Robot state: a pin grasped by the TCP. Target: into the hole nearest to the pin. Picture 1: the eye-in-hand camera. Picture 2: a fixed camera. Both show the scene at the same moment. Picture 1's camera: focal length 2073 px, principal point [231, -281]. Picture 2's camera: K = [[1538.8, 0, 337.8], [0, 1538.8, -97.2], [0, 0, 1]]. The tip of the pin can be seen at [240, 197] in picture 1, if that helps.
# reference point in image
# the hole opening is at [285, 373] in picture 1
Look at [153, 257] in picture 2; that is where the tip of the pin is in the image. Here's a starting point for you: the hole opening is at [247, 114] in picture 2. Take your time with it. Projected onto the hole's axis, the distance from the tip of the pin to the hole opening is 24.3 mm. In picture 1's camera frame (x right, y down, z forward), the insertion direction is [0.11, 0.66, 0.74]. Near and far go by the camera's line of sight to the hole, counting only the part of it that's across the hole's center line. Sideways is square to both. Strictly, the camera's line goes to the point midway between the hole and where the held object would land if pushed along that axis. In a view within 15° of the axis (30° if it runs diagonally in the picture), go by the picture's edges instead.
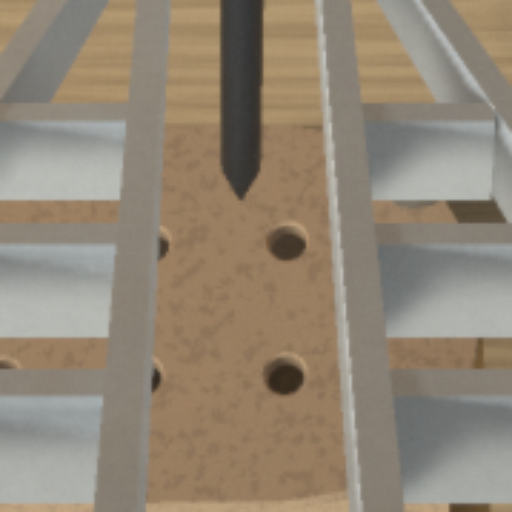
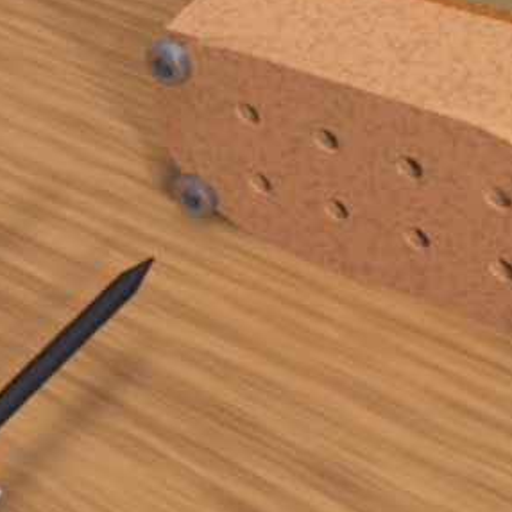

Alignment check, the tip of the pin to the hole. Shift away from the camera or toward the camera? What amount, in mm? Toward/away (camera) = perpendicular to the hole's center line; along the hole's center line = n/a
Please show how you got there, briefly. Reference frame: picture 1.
Picture 1: tip at [240, 197], hole at [285, 373]
Picture 2: tip at [153, 257], hole at [247, 114]
Let g be the gap along the axis, d the offset away from picture 1's camera, and s the offset to the right in picture 1
s ≈ -0.6 mm
In picture 1 it looks 13.8 mm out along the axis: 0.41 g + 0.91 d = 13.8
In picture 2 it looks 21.1 mm out along the axis: 0.81 g + 0.37 d + 0.45 s = 21.1
Solving: g = 24.5 mm, d = 4.1 mm
=> 4.1 mm toward
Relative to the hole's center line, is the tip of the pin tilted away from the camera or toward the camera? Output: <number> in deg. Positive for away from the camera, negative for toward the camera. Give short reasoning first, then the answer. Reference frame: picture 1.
If it were straight, the pin would be seen about 29° from end-on
It's seen about 31° from end-on
Its rear end leans 31 - 29 = 2° away from the camera, so its tip points toward the camera
=> -2
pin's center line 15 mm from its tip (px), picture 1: [241, 90]
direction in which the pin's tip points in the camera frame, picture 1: [0.00, 0.70, 0.72]
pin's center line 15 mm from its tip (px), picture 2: [69, 340]
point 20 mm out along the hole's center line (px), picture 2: [159, 209]
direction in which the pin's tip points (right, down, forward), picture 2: [0.60, -0.52, 0.61]
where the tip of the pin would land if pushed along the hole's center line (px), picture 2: [260, 139]
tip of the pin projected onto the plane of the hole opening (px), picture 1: [269, 331]
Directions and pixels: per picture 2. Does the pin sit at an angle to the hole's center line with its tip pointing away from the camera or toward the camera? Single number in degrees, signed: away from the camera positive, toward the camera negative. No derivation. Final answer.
-6
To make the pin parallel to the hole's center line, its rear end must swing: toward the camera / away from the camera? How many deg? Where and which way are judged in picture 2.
6 degrees toward
